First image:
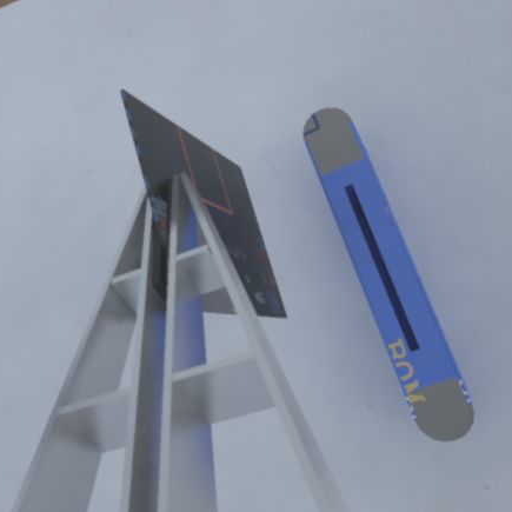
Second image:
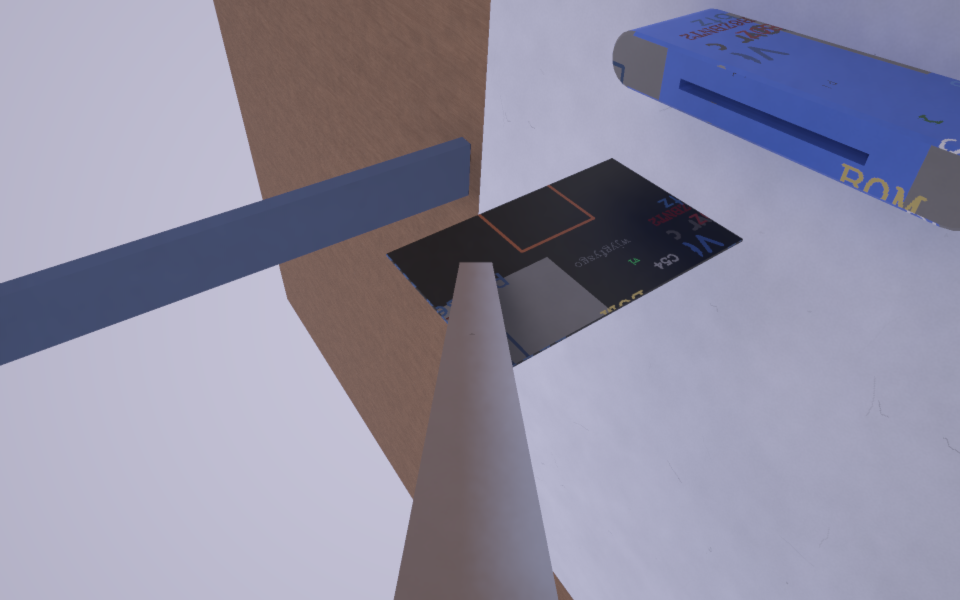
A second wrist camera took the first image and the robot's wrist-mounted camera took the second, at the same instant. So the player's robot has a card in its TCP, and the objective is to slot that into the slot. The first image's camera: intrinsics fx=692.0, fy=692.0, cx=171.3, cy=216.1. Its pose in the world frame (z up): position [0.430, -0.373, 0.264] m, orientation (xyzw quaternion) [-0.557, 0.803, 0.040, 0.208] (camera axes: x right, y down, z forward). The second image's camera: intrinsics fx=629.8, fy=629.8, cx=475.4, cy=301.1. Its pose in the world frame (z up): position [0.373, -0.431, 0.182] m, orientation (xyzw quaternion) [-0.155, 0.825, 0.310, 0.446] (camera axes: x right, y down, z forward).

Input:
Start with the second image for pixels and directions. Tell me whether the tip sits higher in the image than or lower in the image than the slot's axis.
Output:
Lower

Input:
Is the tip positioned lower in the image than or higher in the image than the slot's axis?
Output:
Lower

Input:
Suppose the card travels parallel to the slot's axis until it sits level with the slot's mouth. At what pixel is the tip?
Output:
(677,193)

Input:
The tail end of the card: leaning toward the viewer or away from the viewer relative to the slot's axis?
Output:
Away

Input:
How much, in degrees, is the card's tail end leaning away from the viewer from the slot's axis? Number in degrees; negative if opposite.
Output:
1.6

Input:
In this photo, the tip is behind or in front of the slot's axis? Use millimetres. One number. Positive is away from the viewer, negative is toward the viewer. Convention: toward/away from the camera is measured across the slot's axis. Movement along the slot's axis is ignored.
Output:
37.3

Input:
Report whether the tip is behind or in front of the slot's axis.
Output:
Behind

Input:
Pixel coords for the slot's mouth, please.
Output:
(762,117)

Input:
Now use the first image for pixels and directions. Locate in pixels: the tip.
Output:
(262,240)

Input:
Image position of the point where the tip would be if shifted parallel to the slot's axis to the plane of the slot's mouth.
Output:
(264,241)

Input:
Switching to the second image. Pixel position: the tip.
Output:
(672,195)

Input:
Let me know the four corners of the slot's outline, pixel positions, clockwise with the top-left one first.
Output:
(680,78), (869,154), (864,166), (678,88)

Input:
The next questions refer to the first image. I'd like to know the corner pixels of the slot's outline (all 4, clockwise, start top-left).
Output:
(343,187), (352,183), (420,348), (410,352)

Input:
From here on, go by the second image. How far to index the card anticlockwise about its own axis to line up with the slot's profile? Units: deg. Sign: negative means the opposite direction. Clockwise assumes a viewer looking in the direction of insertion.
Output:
2.5

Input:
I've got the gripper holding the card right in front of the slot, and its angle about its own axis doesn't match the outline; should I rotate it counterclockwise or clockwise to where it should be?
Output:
Rotate it 2.5° counterclockwise.

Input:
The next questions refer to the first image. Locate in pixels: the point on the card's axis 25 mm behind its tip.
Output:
(238,230)

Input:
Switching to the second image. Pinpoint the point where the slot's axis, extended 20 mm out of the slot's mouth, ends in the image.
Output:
(709,138)

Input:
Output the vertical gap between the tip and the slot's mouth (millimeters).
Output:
2.1

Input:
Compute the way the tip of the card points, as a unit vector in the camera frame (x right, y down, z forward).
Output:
[0.83, -0.40, 0.38]

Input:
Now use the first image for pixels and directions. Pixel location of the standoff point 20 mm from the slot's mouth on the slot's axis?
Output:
(373,257)

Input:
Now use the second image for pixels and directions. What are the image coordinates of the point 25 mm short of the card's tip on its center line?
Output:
(612,224)

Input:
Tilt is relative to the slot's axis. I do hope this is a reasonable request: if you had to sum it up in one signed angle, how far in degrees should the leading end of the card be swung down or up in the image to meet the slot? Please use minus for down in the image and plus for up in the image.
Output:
-1.8°

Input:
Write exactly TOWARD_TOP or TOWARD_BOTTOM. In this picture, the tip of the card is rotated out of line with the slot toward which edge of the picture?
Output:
TOWARD_TOP

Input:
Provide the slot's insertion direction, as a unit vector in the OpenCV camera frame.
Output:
[0.83, -0.37, 0.41]

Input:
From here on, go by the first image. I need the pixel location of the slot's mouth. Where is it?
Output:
(380,264)

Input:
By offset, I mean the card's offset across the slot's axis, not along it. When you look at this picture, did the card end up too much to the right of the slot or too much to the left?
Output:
left

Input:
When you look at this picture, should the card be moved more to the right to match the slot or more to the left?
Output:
right
